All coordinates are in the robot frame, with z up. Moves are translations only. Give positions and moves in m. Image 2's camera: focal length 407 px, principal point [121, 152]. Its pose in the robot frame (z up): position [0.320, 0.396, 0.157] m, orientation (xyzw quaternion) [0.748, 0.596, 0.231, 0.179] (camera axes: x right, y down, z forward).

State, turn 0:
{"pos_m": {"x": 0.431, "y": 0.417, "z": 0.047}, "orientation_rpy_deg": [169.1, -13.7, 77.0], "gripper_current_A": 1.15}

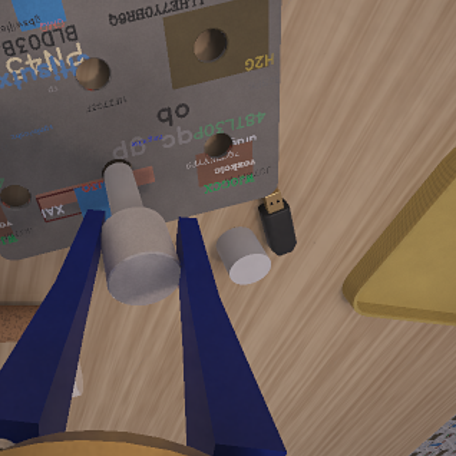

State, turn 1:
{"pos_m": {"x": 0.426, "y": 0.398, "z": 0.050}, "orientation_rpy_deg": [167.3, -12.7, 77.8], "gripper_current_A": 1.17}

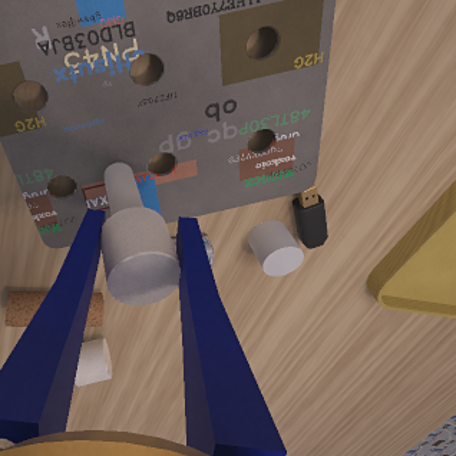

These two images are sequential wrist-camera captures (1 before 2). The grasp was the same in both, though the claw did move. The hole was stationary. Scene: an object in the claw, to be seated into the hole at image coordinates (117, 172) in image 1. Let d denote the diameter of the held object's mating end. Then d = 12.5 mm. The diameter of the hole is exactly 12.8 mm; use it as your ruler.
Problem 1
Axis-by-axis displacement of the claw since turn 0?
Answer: {"x": -0.005, "y": -0.019, "z": 0.003}
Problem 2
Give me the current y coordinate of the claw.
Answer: 0.398 m
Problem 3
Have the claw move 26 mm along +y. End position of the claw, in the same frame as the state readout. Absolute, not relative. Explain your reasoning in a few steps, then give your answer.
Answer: Now at {"x": 0.426, "y": 0.398, "z": 0.050}
Move by {"x": 0.000, "y": 0.026, "z": 0.000}
x: 0.426 + 0.000 = 0.426
y: 0.398 + 0.026 = 0.424
z: 0.050 + 0.000 = 0.050
Answer: {"x": 0.426, "y": 0.424, "z": 0.050}
